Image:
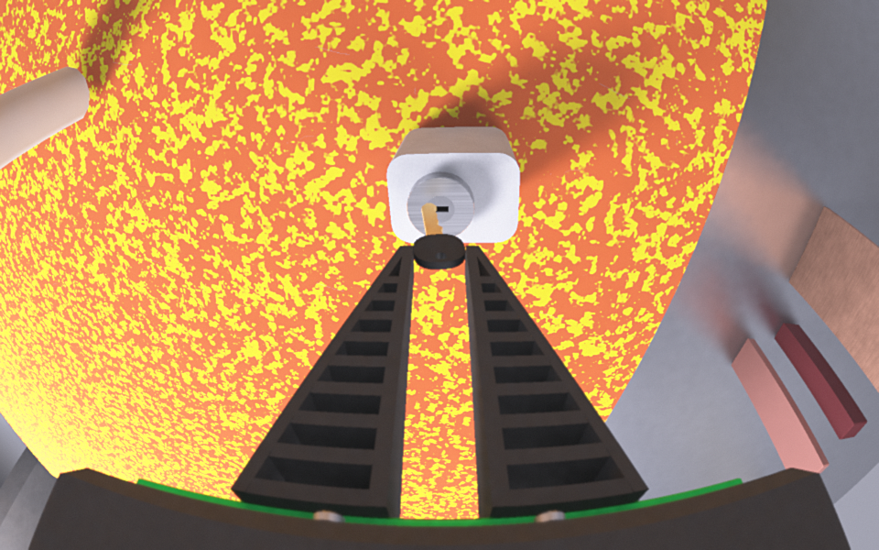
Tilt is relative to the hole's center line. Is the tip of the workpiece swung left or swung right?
It's swung left.
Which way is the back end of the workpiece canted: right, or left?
It's canted right.
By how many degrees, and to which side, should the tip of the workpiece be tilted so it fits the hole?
11° to the right
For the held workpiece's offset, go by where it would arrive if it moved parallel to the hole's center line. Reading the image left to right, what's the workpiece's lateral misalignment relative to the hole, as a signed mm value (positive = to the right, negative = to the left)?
-5 mm
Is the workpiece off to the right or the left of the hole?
It's off to the left.
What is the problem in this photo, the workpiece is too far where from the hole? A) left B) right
A
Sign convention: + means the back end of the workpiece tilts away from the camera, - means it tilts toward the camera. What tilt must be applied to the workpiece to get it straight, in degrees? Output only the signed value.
-2
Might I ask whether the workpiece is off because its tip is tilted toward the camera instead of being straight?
Yes
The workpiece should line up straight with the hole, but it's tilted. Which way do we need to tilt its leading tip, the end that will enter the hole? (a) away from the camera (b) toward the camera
a
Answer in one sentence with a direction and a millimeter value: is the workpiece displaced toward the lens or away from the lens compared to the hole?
It is displaced 4 mm toward the lens.
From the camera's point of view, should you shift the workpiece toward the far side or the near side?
The far side
